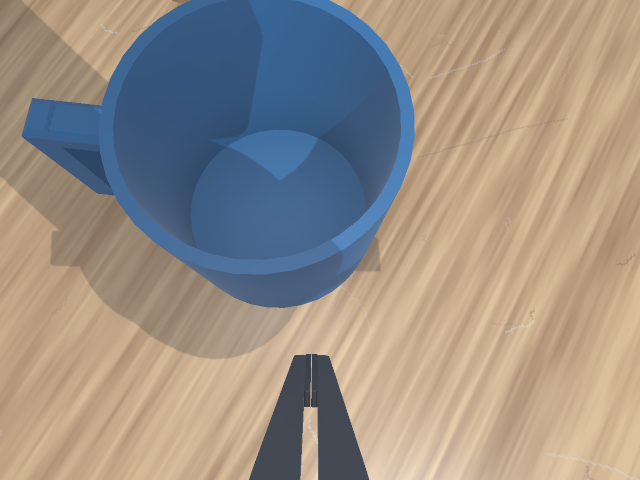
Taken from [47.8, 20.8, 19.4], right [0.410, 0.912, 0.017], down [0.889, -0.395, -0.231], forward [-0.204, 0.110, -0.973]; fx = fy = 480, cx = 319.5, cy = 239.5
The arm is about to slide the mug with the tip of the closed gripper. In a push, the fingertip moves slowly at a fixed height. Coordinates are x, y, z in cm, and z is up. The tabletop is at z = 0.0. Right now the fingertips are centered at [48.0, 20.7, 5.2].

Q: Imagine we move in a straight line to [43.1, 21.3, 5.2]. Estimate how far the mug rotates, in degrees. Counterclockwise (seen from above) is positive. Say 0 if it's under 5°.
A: 0

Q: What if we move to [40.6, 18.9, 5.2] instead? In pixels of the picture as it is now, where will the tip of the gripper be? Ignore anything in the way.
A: [164, 164]

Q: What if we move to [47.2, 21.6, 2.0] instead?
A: [327, 327]

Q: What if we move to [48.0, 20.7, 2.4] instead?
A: [311, 359]
